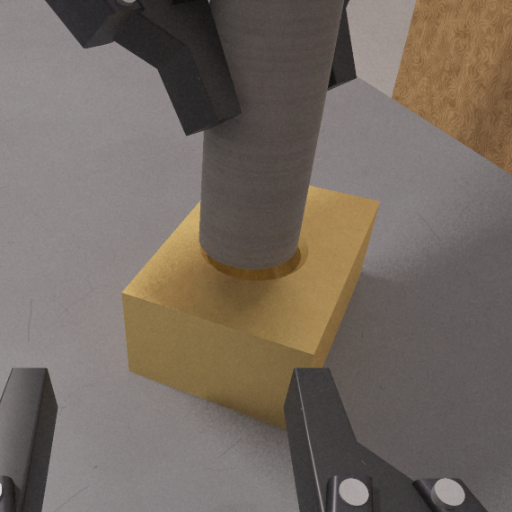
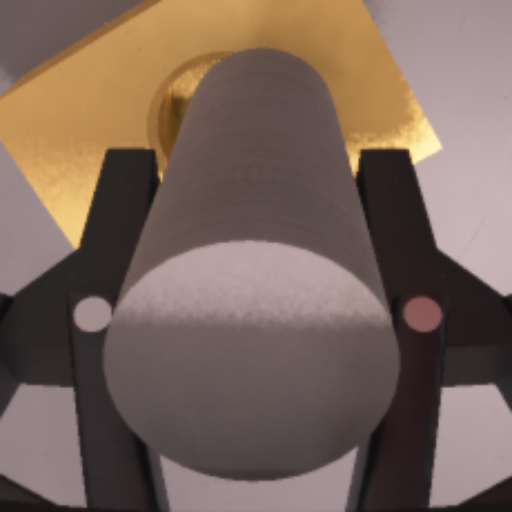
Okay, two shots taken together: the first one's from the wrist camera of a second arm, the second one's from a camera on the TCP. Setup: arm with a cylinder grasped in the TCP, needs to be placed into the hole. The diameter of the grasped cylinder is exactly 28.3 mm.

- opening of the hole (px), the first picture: [253, 246]
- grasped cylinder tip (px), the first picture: [248, 239]
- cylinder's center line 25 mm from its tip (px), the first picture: [257, 158]
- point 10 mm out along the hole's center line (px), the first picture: [256, 218]
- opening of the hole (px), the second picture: [227, 131]
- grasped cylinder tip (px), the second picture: [262, 120]
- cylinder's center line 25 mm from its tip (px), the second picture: [260, 164]
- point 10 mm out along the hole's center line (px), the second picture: [225, 146]
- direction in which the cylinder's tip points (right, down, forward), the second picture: [0.02, -0.25, 0.97]
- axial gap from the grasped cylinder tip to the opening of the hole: 8.3 mm
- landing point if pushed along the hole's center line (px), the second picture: [261, 108]
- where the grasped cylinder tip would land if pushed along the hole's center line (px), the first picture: [245, 262]

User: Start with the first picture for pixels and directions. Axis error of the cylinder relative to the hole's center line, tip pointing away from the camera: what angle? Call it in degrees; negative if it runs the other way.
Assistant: -0.6

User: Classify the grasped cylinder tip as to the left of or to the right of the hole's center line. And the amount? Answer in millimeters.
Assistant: 1.9 mm left

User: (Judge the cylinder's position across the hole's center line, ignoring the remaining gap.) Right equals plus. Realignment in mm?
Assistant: 1.9 mm

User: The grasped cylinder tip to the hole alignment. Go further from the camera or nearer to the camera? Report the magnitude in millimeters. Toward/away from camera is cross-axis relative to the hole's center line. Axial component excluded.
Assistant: 8.3 mm further

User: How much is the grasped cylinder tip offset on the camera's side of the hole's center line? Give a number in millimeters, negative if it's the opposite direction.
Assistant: 8.3
